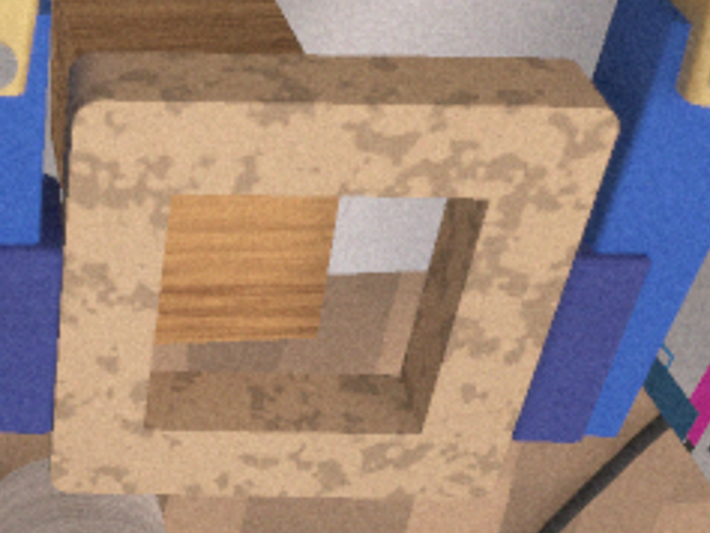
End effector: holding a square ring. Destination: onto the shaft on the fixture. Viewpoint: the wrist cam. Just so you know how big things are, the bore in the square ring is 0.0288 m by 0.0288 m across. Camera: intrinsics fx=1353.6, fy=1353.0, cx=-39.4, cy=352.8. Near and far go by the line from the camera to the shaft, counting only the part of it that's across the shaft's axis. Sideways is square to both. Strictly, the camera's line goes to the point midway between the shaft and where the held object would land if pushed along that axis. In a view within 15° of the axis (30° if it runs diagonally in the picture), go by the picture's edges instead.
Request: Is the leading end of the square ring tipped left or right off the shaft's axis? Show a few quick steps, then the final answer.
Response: Leading end at [287, 265]
10 mm back along its center line: [305, 324]
If it were straight, that would be at [311, 321]
The difference has a component of 6.6 px left
At about 10.62 px/mm, that's 6.6 / 10.62 = 0.6 mm
Its rear end leans asin(0.6 / 10) = 3° that way, so its leading end points right
Answer: right

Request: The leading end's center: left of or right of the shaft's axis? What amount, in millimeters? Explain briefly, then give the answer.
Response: Leading end at [287, 265], shaft at [213, 245]
Gap along the axis ≈ 5.5 mm
Pushed straight on, it lands at [276, 236]
Its miss has a component of 61.9 px right
Scale that way ≈ 9.65 px/mm
Offset = 61.9 / 9.65 = 6.4 mm
Answer: right, 6.4 mm

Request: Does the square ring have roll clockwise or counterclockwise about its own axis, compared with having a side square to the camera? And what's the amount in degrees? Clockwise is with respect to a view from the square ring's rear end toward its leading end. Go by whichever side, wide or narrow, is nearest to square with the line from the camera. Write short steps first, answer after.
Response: Across its leading end, its midline runs from [56, 261] to [519, 268]
Square to the camera, that would run from [68, 329] to [526, 195]
So it's rolled about 22° clockwise
Answer: clockwise, 22 degrees

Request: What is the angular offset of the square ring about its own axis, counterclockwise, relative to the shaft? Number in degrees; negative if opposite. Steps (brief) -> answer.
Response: Across its leading end, its midline runs from [56, 261] to [519, 268]
Matched to the shaft, that would run from [56, 267] to [521, 262]
So it's rolled about 2° clockwise
Answer: -2

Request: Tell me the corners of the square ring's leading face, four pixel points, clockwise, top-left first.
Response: [69, 49], [588, 56], [464, 439], [46, 432]

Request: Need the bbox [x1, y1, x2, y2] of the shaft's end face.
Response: [89, 133, 350, 346]

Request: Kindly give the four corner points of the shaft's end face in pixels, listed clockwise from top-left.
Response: [97, 143], [350, 133], [317, 337], [89, 346]

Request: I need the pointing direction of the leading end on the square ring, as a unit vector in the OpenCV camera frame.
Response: [0.02, -0.63, 0.78]

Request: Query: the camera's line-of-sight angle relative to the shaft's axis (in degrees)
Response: 35 degrees

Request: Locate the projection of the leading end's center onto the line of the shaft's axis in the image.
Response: [223, 274]
